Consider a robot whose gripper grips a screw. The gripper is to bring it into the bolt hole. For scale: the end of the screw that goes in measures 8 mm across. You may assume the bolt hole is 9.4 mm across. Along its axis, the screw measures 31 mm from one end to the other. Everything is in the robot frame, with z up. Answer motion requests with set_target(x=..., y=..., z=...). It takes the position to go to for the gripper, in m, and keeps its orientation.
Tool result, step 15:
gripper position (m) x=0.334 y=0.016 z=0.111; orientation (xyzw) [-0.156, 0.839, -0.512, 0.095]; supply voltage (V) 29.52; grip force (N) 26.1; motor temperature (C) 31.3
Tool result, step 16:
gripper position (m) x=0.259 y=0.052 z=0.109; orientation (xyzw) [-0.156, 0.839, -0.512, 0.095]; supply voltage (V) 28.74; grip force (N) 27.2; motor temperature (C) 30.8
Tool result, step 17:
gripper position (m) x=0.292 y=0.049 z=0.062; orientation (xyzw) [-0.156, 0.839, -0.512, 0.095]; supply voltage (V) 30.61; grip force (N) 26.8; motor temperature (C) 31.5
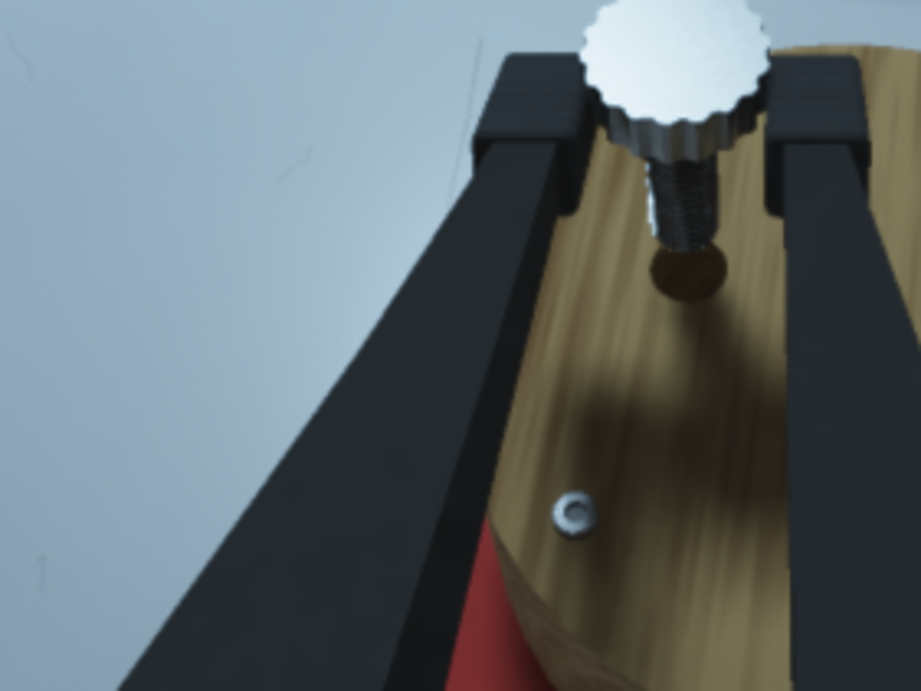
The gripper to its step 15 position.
set_target(x=0.334, y=0.016, z=0.111)
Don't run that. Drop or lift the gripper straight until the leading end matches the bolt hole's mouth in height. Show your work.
Now at x=0.292 y=0.049 z=0.062
Move by x=0.000 y=0.000 z=-0.009
x: 0.292 + 0.000 = 0.292
y: 0.049 + 0.000 = 0.049
z: 0.062 - 0.009 = 0.053
Answer: set_target(x=0.292, y=0.049, z=0.053)
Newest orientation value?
[-0.156, 0.839, -0.512, 0.095]
